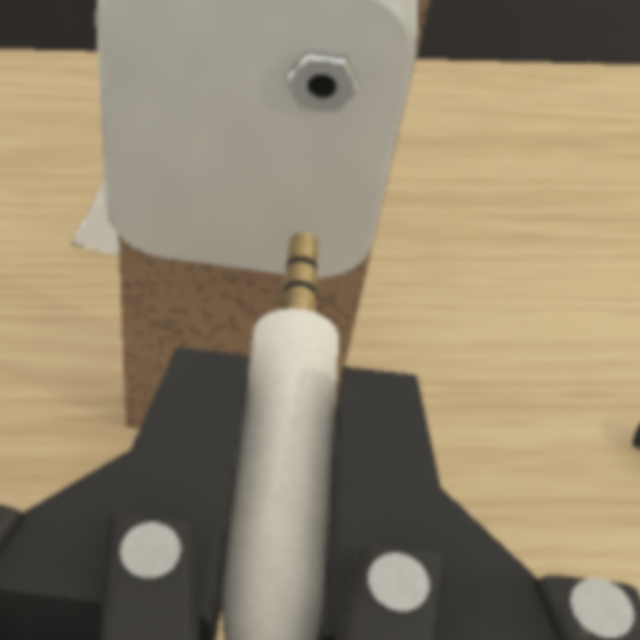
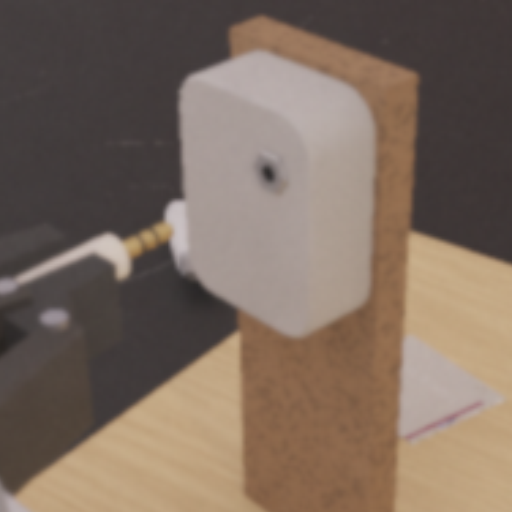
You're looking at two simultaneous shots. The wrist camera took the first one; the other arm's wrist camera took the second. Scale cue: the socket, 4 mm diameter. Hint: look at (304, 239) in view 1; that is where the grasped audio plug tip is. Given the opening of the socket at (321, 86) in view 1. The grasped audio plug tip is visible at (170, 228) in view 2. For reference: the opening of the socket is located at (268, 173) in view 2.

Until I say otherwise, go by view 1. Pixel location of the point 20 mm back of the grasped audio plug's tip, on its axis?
(291, 383)
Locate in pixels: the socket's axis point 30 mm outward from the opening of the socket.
(303, 249)
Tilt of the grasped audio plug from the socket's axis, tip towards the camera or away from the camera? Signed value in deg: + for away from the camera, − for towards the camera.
-1
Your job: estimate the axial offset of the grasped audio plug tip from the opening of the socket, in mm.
26.2 mm
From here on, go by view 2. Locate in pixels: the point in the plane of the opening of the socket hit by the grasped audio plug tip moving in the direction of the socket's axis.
(268, 183)
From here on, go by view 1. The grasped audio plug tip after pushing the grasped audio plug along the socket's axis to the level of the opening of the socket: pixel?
(320, 99)
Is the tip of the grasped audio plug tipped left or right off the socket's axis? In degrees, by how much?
Left, 1 degree
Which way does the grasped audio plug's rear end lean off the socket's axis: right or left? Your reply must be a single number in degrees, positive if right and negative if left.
1
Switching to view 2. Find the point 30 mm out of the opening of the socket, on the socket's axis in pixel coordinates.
(154, 225)
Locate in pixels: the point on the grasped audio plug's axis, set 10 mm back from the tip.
(131, 247)
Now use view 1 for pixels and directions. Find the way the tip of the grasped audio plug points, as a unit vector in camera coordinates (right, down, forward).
[0.10, -0.72, 0.69]
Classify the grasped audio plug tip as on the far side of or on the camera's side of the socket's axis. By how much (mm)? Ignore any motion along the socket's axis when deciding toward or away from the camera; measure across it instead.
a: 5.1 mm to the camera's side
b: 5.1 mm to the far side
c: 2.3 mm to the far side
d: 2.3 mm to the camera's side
c
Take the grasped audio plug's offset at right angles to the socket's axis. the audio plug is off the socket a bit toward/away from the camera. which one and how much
away, 2.3 mm
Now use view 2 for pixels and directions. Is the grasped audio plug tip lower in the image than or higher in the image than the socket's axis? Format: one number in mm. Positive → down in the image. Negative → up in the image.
1.9
